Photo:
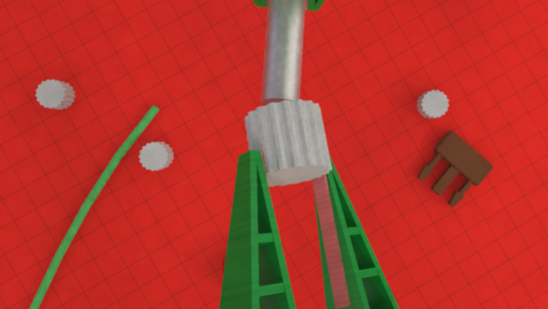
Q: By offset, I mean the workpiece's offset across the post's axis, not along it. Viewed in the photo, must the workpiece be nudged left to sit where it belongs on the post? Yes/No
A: Yes

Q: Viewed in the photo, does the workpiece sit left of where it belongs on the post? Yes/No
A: No

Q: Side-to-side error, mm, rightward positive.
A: 1 mm

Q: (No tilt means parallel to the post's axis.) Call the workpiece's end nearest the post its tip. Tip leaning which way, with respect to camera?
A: Away from the camera.

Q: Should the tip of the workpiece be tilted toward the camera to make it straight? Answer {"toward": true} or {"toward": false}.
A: {"toward": true}

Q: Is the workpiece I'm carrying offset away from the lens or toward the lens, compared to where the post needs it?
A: It's offset toward the lens.

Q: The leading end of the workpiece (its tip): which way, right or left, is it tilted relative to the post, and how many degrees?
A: Left, 13°

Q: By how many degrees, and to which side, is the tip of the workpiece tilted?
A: 13° to the left
